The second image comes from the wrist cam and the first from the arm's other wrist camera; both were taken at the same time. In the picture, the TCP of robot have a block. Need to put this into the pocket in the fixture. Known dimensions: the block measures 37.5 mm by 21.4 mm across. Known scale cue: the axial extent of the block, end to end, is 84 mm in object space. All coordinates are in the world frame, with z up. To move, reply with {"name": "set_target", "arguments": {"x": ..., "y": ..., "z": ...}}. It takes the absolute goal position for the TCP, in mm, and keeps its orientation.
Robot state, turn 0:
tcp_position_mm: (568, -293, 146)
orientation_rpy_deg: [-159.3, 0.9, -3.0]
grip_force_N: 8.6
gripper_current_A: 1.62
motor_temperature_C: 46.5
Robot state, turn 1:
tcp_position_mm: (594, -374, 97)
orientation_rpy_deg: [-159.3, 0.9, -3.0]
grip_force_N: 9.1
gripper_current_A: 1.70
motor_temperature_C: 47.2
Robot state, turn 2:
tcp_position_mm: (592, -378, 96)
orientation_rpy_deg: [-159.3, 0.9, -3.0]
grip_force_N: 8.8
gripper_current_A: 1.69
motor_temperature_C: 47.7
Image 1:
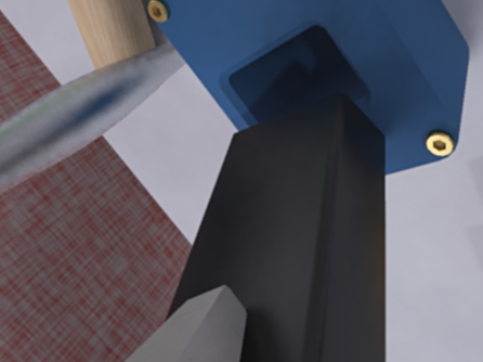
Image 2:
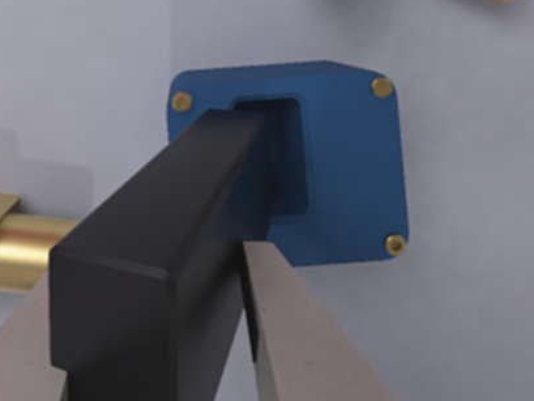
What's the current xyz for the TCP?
(592, -378, 96)
